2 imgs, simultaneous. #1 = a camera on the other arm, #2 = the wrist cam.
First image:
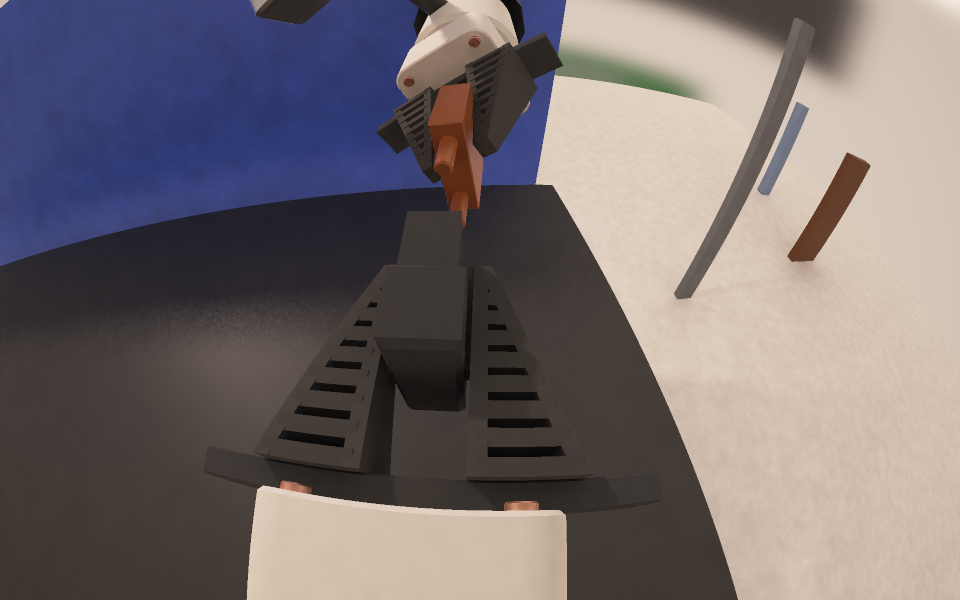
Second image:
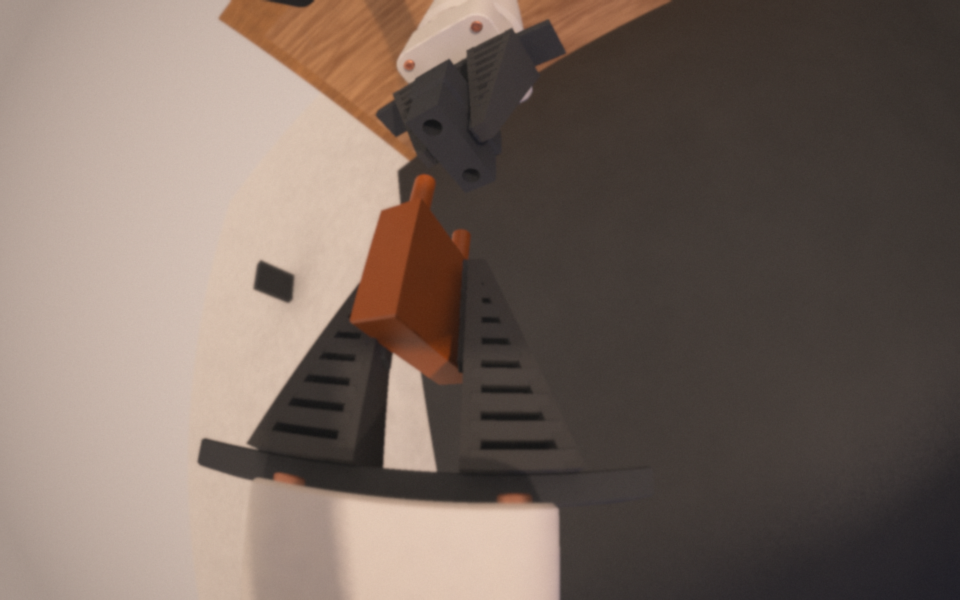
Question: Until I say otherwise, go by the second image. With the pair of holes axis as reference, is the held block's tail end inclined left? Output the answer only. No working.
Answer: yes
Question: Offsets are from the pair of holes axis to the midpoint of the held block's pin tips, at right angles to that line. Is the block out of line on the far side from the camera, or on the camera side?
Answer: On the far side from the camera, 1.5 mm.
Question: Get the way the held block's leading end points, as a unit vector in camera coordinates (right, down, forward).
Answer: [0.07, -0.86, 0.51]
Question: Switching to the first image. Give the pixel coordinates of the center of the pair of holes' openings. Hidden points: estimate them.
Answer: [439, 260]
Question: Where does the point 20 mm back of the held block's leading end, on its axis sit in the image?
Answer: [457, 160]
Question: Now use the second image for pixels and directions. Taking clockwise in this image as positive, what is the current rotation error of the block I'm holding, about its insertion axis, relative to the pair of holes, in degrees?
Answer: +8°
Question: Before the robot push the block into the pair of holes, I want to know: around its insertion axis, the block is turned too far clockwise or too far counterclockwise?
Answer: Too far clockwise
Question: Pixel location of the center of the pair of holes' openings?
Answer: [452, 152]
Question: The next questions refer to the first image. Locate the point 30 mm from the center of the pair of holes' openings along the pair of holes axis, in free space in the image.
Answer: [448, 185]
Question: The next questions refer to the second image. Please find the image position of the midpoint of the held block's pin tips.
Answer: [445, 209]
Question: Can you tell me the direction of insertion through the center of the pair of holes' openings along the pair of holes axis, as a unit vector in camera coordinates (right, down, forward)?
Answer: [0.03, -0.85, 0.53]
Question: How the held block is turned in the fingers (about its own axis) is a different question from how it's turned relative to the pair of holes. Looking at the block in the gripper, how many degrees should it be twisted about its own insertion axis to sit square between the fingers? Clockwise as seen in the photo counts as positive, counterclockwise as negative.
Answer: 25°
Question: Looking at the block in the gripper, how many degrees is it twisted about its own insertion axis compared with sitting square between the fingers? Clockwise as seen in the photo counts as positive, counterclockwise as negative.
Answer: -25°
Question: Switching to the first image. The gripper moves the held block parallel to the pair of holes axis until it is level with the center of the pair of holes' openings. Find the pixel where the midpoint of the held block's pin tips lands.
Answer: [443, 263]
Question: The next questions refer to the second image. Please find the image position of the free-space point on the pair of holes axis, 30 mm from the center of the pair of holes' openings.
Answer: [443, 218]
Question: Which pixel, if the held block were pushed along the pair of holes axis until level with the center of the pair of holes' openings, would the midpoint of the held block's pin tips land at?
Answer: [452, 156]
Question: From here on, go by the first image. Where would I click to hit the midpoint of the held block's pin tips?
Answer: [450, 199]
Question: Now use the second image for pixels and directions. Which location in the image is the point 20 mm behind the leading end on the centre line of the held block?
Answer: [435, 267]
